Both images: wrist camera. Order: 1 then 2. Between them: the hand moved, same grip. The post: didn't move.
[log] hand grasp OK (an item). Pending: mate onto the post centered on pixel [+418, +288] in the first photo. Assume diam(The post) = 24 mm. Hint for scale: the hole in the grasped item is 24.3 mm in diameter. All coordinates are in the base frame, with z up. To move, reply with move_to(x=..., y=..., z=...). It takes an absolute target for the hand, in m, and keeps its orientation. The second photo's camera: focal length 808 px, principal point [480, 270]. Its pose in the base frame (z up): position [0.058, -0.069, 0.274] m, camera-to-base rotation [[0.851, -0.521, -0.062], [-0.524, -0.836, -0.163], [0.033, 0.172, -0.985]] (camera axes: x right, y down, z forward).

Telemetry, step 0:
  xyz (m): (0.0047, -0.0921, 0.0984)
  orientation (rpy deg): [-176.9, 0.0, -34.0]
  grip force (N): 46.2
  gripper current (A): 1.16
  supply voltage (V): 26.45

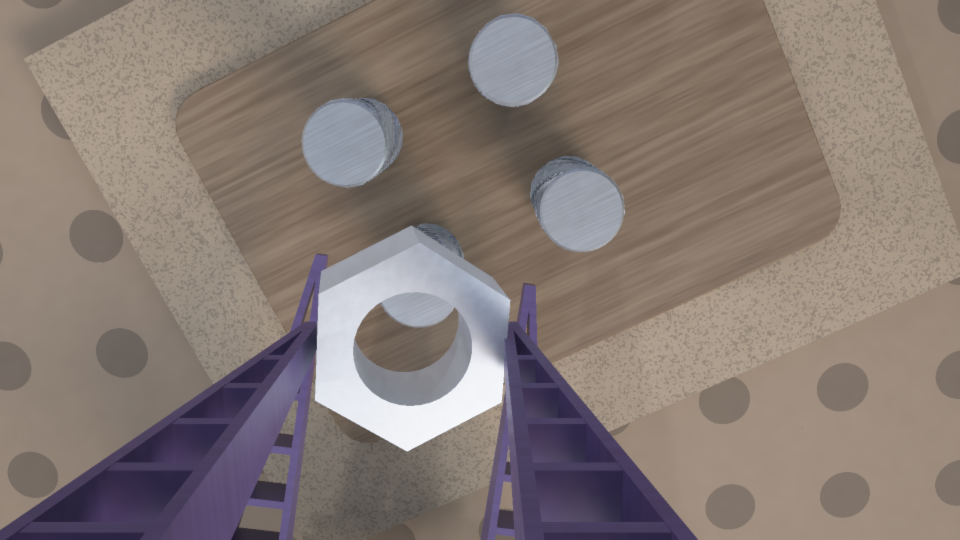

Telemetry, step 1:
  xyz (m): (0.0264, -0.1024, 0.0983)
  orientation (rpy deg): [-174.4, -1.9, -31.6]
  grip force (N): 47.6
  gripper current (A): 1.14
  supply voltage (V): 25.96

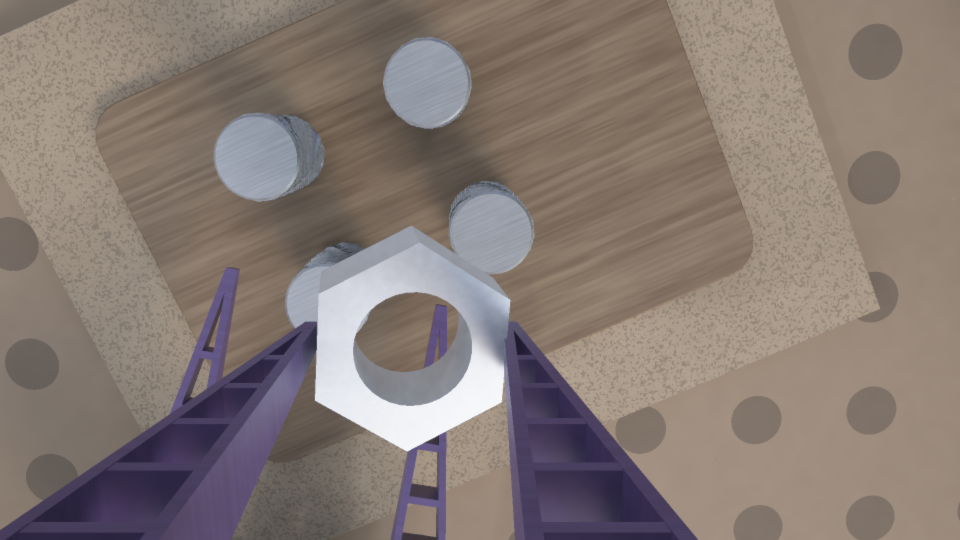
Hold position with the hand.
move_to(x=0.0264, y=-0.1024, z=0.0983)
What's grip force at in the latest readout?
47.6 N
